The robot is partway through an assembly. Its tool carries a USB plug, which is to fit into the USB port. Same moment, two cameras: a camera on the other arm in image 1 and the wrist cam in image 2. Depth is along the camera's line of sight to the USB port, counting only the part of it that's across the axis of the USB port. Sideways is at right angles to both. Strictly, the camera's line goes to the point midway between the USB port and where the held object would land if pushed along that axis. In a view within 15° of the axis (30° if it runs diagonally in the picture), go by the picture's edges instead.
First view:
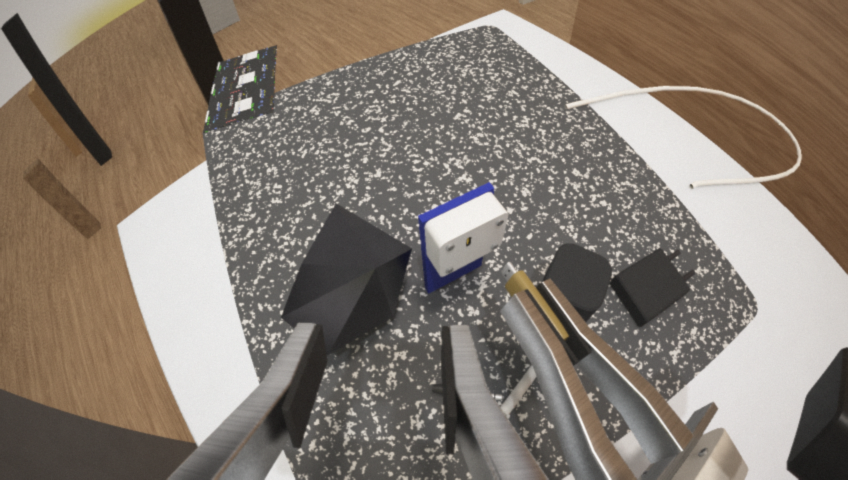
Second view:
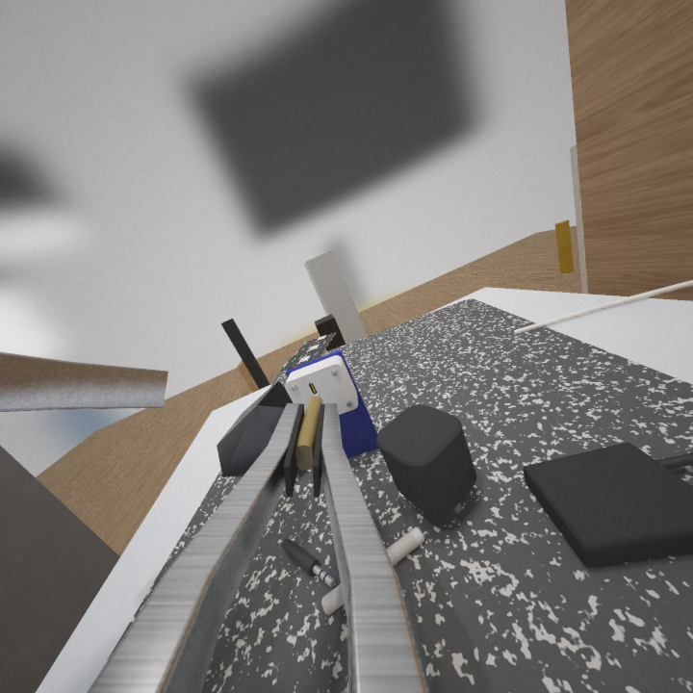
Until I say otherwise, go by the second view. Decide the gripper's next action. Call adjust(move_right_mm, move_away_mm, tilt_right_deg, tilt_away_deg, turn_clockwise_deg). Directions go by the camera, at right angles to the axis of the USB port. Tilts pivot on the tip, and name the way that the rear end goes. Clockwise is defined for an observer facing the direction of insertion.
adjust(-4.0, 6.1, 2, 1, -23)
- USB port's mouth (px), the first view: x=468, y=241
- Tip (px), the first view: x=505, y=267
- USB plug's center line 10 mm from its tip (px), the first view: x=517, y=283
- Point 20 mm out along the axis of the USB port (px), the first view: x=490, y=273
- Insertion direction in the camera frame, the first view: [-0.48, -0.74, 0.47]
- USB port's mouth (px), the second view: x=312, y=388
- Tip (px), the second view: x=317, y=399
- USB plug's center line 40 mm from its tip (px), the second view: x=306, y=450
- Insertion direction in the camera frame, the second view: [0.01, -0.35, 0.94]
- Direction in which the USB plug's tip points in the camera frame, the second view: [0.03, -0.33, 0.94]
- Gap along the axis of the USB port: 0.0218 m
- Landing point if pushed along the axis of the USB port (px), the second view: x=320, y=381
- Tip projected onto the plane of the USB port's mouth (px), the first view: x=480, y=232
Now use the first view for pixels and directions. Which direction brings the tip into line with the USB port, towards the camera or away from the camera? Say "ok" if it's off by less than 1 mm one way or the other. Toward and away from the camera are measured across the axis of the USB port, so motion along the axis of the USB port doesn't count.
ok
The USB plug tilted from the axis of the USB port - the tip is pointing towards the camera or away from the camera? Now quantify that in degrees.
Away, 2°
